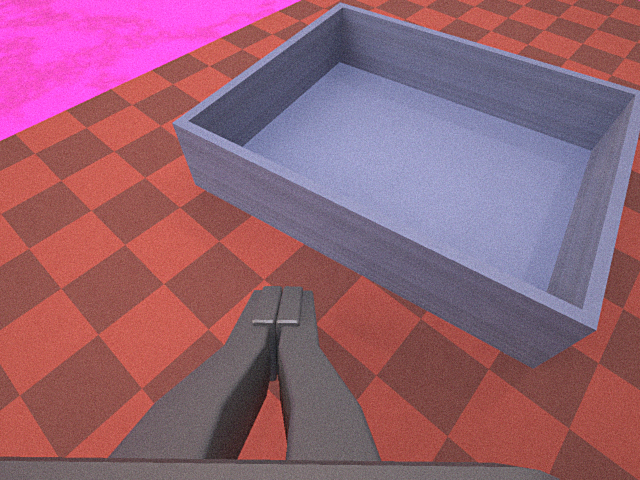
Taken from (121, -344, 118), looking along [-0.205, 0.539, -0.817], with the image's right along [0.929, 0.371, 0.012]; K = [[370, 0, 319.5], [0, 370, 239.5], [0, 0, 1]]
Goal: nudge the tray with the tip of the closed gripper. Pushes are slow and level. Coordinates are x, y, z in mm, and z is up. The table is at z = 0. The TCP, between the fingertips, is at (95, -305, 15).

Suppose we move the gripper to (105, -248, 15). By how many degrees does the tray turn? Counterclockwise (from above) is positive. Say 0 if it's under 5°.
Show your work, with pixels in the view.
The push goes from (283, 312) to (373, 190).
In the view, it goes mostly up.
The center of mass is at (410, 151). Projected to the push's height, it's at (412, 141).
The push's line passes through the center of mass.
Pushing up, through the center of mass, slides it with almost no turn.
Answer: 0

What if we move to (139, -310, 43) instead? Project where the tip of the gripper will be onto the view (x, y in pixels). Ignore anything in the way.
(460, 353)

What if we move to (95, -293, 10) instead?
(301, 288)

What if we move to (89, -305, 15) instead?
(266, 306)

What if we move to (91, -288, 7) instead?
(297, 276)
